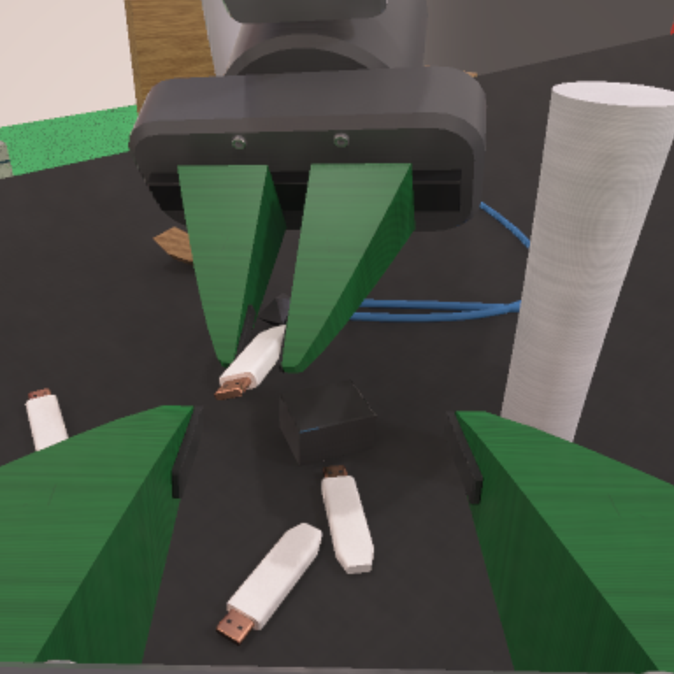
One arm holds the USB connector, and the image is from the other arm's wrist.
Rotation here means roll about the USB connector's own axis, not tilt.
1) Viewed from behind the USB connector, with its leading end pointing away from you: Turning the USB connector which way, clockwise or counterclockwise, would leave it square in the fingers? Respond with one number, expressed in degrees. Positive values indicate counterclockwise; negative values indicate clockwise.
17.2
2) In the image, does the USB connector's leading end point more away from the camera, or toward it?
toward
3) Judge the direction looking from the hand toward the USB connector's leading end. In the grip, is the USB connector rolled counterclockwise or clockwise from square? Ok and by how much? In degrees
clockwise, 17.2°
